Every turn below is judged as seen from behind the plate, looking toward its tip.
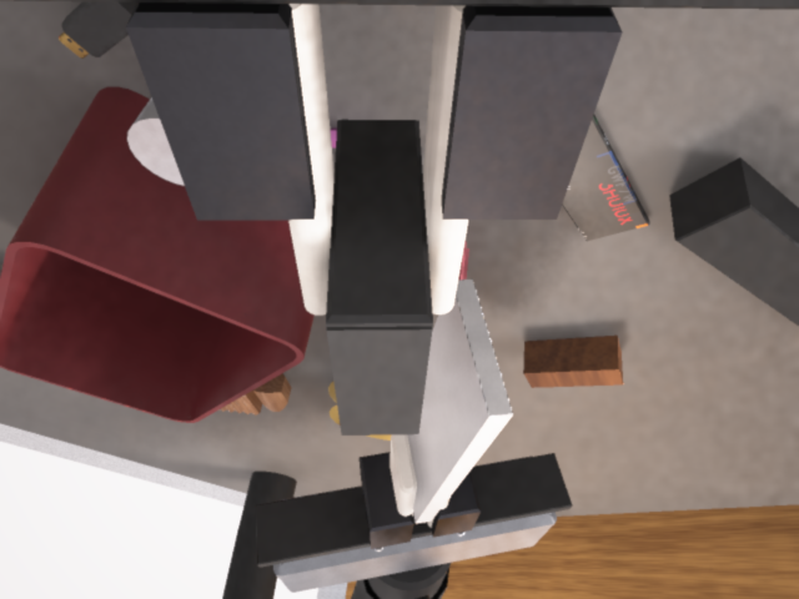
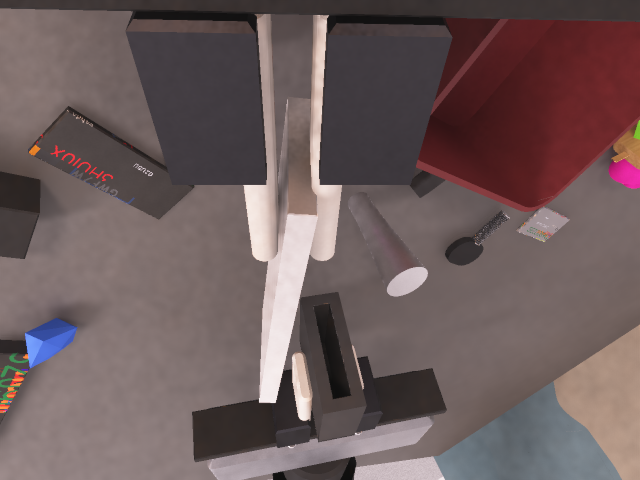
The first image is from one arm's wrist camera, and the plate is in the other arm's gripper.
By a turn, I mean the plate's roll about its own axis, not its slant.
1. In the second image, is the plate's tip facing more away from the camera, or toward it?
Away
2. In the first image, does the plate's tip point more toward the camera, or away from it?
Toward
